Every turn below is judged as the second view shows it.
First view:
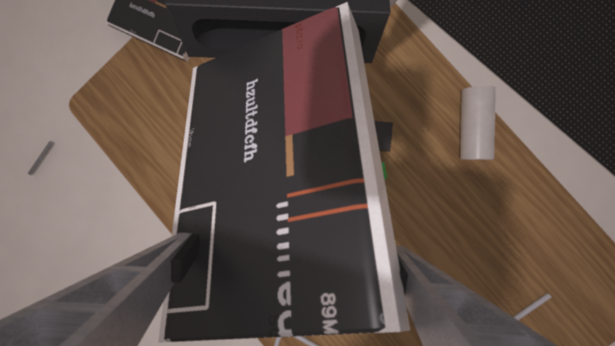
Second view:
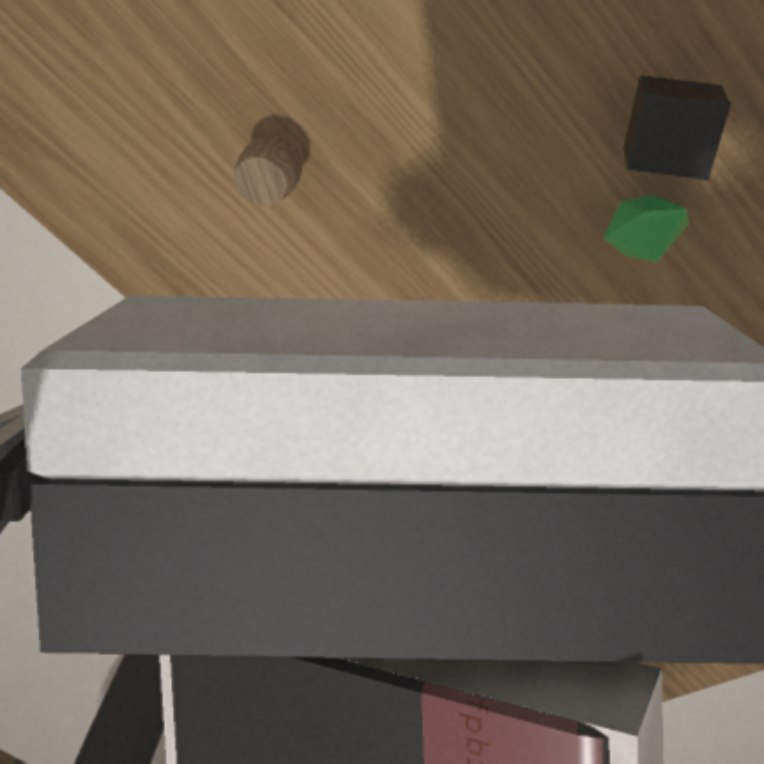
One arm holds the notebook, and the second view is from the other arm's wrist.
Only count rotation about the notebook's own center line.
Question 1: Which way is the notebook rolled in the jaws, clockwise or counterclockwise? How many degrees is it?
28 deg clockwise

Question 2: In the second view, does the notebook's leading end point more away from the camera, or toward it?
toward
